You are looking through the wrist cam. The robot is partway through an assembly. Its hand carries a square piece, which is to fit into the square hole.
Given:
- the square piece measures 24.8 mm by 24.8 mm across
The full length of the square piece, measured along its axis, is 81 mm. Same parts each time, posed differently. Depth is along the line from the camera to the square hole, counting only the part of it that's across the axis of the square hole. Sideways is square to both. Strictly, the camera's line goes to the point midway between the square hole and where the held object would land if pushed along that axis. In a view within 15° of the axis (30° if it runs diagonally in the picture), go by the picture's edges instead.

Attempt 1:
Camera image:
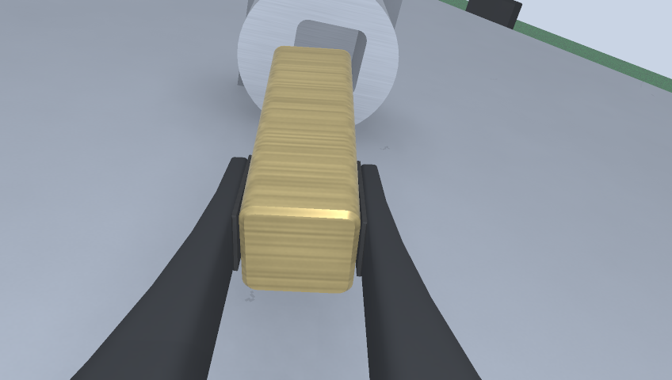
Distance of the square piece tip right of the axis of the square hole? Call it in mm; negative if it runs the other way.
-5

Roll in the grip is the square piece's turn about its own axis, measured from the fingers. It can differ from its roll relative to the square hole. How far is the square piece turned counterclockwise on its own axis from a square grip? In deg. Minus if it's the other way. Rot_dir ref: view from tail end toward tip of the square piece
0

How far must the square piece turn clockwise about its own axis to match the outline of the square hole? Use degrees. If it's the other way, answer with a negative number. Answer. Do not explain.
8

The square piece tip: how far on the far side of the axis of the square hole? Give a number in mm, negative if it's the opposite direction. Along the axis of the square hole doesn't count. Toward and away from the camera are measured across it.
-2

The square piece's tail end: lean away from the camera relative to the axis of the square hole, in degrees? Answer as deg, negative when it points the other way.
6
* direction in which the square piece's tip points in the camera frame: [0.00, -0.61, 0.79]

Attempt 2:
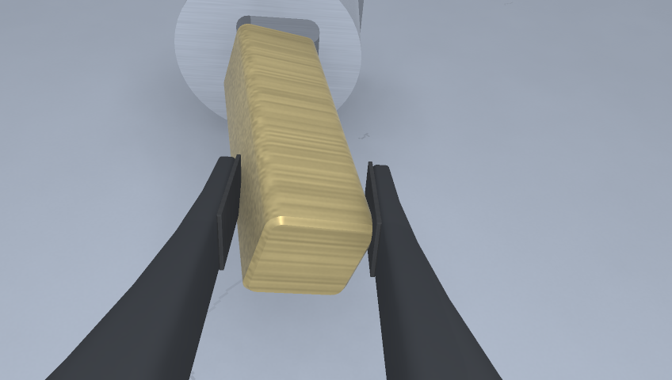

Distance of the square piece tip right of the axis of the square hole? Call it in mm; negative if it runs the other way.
-3

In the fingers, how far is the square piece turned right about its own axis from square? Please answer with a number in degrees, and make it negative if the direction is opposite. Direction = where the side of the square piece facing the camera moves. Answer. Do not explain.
16

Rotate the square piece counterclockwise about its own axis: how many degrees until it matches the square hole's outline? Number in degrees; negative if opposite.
16

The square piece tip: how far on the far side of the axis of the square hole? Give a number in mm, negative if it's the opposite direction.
1
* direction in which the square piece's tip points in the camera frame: [-0.20, -0.69, 0.69]

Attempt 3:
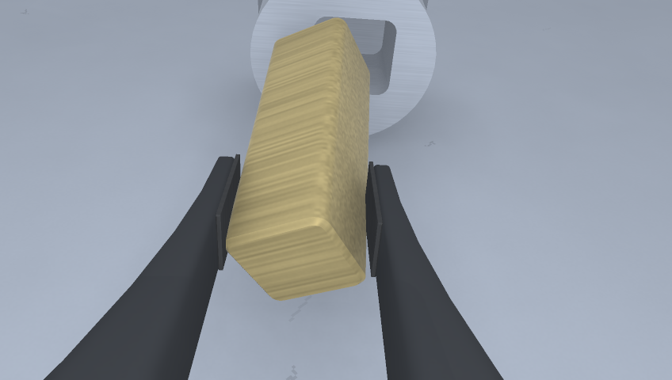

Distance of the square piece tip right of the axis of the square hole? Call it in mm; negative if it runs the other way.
-10

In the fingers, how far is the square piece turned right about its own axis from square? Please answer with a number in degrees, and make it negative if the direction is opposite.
-28

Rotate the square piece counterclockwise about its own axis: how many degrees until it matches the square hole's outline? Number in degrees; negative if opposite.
-28

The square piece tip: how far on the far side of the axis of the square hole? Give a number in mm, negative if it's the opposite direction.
-1

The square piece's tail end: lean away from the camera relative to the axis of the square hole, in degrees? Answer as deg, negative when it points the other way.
8
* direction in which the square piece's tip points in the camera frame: [0.05, -0.72, 0.69]

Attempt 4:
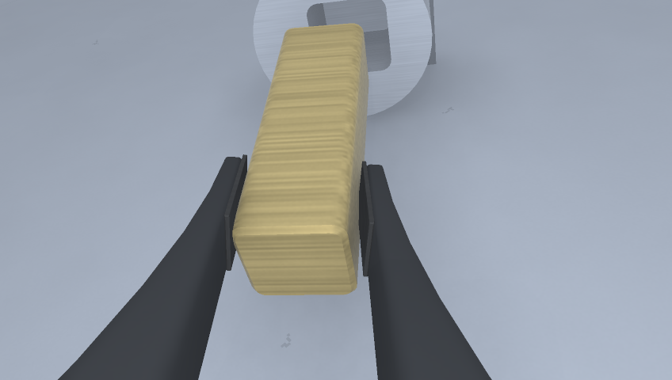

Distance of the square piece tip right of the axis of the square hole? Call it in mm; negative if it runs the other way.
-6

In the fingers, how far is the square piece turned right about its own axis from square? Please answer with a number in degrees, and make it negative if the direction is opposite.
-11

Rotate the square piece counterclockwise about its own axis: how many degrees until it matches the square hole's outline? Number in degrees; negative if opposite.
2

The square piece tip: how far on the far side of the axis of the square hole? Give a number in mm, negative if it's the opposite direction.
2

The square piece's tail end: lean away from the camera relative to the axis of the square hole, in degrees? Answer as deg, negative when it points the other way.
5
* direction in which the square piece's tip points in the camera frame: [0.07, -0.72, 0.69]

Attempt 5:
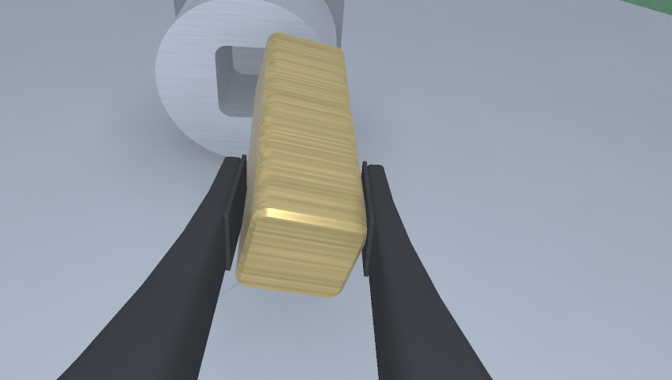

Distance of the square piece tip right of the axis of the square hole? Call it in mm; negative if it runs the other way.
13

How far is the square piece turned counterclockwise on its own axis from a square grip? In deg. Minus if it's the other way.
-13

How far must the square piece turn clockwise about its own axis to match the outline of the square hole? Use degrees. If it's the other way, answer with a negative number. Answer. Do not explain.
-13

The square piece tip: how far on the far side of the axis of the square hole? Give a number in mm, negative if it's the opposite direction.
-9

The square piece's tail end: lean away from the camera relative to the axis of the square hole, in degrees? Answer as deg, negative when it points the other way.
3
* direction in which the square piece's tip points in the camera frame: [-0.06, -0.66, 0.75]

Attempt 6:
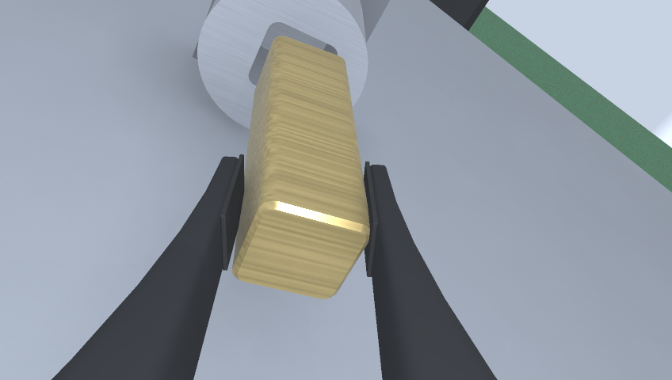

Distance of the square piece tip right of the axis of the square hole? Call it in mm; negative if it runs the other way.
3

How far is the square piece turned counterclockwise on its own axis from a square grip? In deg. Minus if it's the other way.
-19

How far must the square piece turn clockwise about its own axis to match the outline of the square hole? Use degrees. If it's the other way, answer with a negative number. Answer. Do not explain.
4

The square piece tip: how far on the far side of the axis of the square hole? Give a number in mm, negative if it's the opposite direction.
-4

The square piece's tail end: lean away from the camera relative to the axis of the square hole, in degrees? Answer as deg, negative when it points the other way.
1
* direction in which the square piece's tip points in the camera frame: [-0.06, -0.63, 0.77]

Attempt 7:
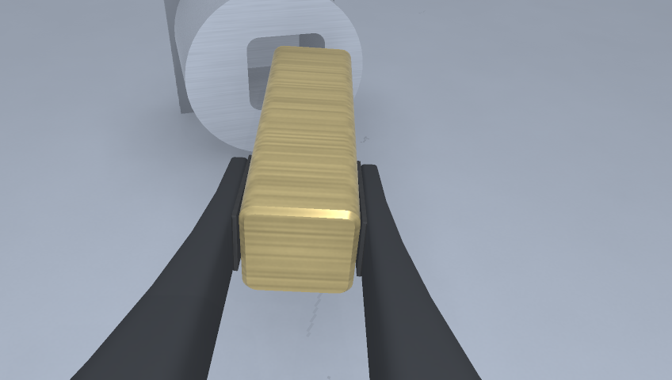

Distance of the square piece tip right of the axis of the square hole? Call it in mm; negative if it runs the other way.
6

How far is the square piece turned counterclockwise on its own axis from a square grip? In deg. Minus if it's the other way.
0

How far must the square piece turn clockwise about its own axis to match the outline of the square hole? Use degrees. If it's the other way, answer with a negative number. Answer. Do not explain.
-1

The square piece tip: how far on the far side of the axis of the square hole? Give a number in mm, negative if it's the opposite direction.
3

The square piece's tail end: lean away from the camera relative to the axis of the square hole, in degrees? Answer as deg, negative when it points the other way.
-8
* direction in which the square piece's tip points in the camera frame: [0.00, -0.61, 0.79]

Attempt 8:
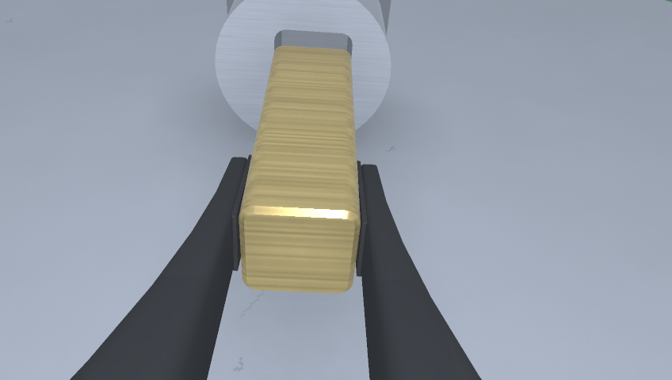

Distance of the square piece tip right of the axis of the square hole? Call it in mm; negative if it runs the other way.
0

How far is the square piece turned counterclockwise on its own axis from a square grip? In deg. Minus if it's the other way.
0

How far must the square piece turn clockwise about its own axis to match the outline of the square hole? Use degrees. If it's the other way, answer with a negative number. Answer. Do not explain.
0

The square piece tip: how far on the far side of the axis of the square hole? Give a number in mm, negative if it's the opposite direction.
0

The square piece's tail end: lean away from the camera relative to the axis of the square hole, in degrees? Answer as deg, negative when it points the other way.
0
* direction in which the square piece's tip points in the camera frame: [0.00, -0.61, 0.79]
